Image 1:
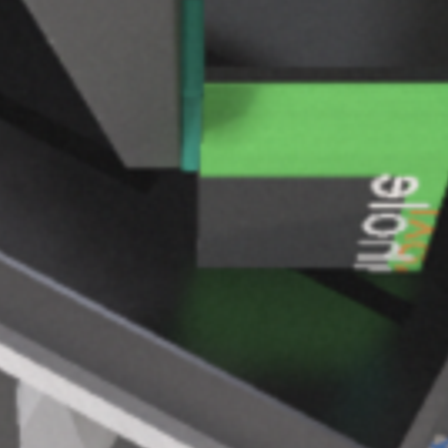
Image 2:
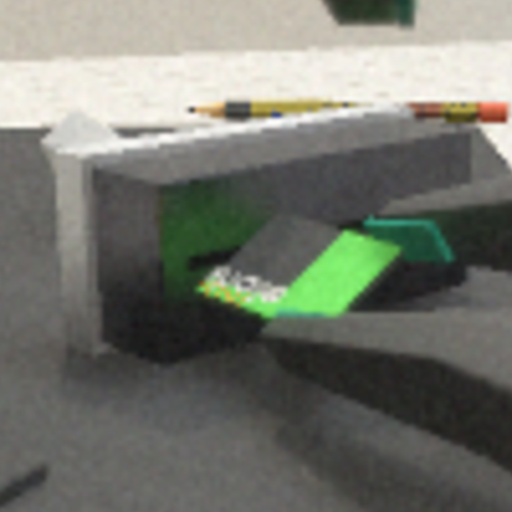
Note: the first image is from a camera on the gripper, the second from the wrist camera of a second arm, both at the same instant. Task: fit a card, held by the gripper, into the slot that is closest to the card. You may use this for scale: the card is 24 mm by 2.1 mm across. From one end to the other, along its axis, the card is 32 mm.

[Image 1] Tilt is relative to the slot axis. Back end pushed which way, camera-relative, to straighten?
Toward the camera.
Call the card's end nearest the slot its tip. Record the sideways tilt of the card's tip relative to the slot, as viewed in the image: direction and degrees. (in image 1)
Right, 2°
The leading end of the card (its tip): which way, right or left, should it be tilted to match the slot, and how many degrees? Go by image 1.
Left, 2°
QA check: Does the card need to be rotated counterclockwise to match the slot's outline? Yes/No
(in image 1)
No
